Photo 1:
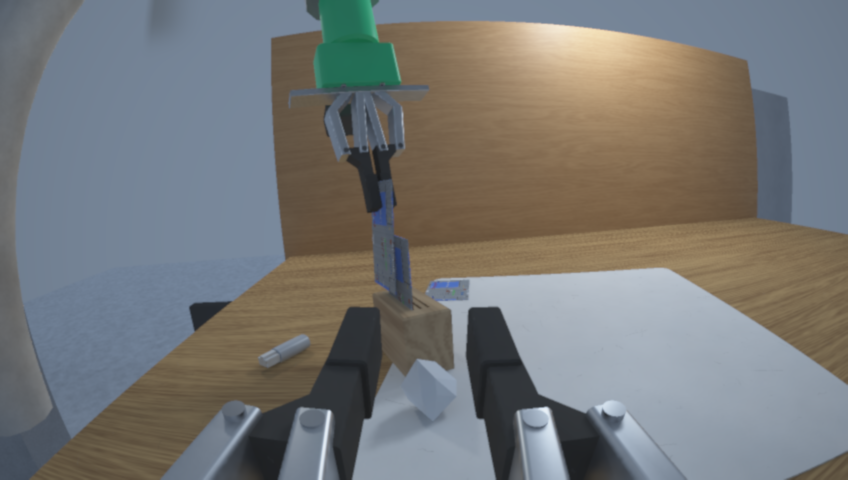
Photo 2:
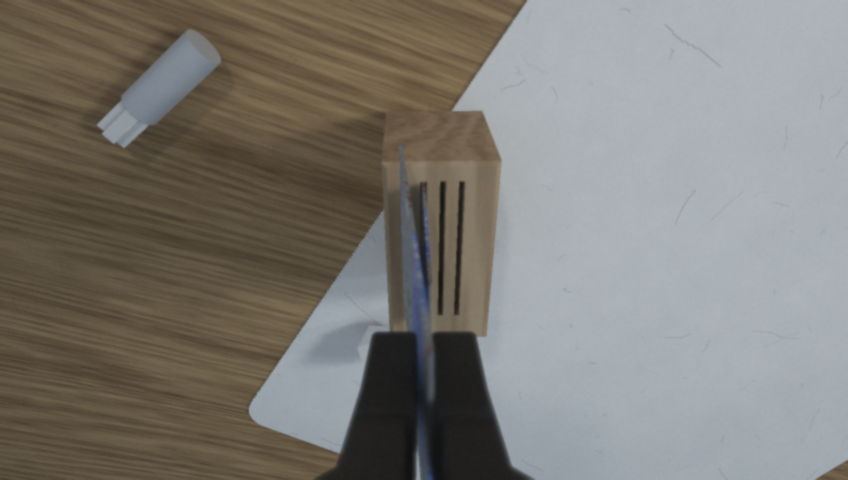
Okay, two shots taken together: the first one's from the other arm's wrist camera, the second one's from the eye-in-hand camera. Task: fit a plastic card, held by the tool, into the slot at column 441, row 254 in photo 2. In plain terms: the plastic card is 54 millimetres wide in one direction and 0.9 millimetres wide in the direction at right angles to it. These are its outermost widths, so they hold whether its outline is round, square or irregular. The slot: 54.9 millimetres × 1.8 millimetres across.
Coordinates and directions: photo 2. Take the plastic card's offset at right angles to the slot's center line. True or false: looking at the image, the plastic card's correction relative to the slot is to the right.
True
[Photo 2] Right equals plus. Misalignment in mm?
-12.0 mm
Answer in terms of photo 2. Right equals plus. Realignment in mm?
12.0 mm
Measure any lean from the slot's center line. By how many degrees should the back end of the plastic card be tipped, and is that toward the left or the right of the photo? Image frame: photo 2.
3°, toward the left.
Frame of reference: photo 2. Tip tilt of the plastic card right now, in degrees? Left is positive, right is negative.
+3°
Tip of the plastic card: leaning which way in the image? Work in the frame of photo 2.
Left
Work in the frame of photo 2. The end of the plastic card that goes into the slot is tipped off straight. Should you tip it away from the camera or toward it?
toward
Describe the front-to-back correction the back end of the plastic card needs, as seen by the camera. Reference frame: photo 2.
Leaning away from the camera
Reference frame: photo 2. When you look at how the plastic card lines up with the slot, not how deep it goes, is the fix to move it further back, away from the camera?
Yes
